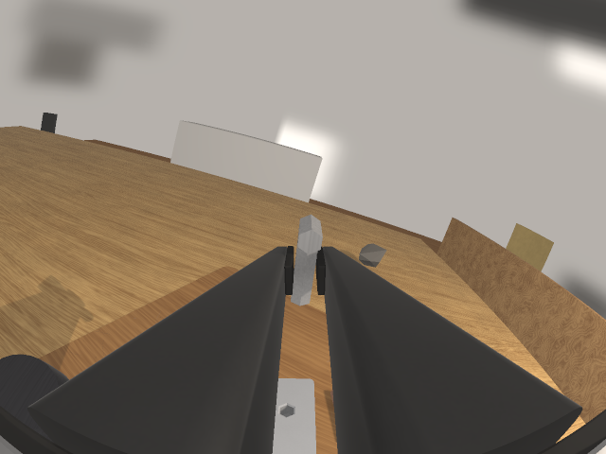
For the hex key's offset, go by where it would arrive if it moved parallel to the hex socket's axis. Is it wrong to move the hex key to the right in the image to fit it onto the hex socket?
Yes
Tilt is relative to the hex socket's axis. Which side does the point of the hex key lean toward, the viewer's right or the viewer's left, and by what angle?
The viewer's left, 6.5°
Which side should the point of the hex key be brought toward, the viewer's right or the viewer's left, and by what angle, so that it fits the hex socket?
The viewer's right, 6.5°
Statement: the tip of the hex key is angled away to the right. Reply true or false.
false
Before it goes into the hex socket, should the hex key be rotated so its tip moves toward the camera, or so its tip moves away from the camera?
It should be rotated so its tip moves toward the camera.
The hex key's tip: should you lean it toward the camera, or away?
toward
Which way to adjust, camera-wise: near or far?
Far.
